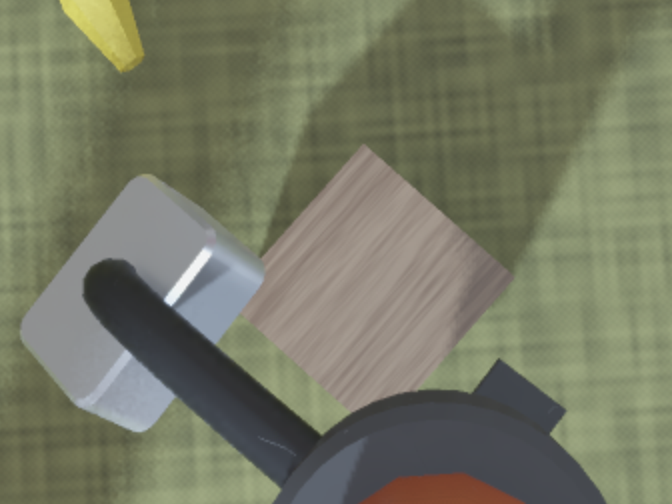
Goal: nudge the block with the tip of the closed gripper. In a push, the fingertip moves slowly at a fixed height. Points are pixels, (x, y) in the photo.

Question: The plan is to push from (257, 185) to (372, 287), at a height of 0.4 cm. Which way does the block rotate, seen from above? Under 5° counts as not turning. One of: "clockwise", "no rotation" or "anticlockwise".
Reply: no rotation
